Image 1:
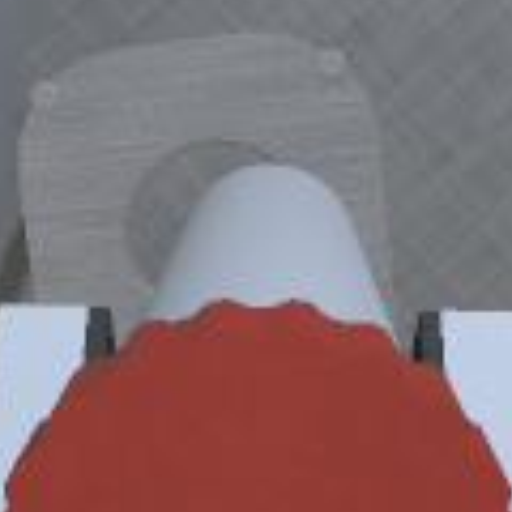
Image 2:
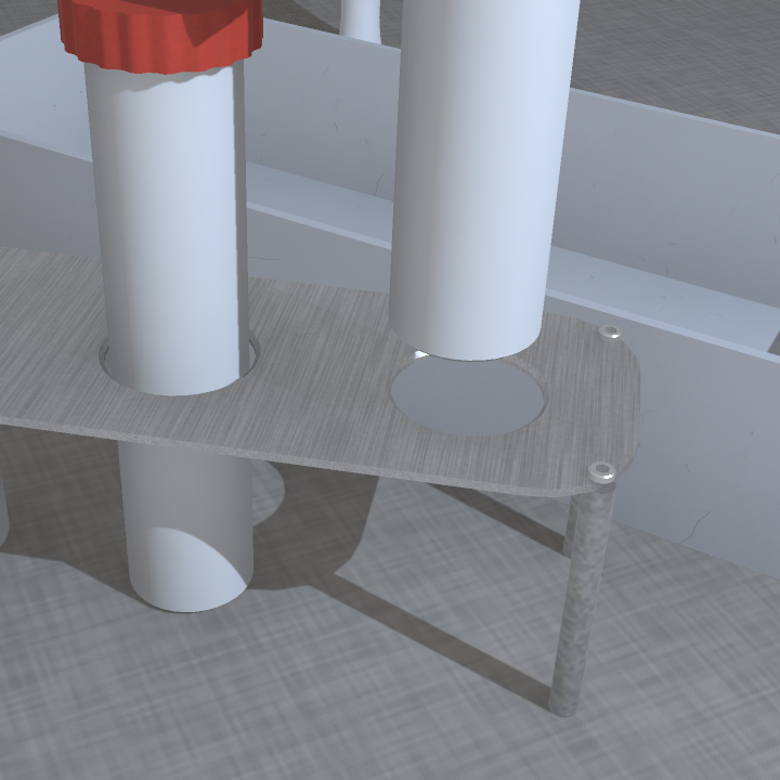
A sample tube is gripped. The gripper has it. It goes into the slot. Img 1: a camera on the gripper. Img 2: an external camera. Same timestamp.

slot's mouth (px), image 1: (216, 232)
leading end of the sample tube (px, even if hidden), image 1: (269, 251)
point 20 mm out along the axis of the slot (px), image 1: (211, 255)
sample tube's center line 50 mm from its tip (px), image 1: (266, 337)
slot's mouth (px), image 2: (467, 387)
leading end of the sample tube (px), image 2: (464, 325)
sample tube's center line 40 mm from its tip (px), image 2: (485, 69)
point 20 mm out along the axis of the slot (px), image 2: (477, 279)
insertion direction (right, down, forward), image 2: [-0.04, 0.83, 0.56]
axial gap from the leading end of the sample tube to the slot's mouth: 16.0 mm
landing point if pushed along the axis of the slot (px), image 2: (456, 412)
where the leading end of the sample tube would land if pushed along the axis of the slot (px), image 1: (269, 233)

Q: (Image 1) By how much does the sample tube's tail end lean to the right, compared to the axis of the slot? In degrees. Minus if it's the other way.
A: 0

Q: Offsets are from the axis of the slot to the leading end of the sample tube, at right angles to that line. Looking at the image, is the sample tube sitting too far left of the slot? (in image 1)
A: No

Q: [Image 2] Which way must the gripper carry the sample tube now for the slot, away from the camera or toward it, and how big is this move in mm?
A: Away from the camera, 7.3 mm.

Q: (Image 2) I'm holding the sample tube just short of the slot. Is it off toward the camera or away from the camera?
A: It's off toward the camera.

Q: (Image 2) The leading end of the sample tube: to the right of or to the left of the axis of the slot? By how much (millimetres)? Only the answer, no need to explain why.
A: left, 1.4 mm
